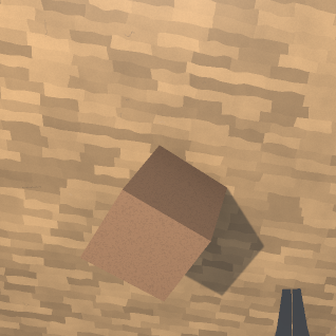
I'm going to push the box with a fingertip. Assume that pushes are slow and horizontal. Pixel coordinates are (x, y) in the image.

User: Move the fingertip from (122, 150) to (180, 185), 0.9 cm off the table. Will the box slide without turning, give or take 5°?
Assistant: No
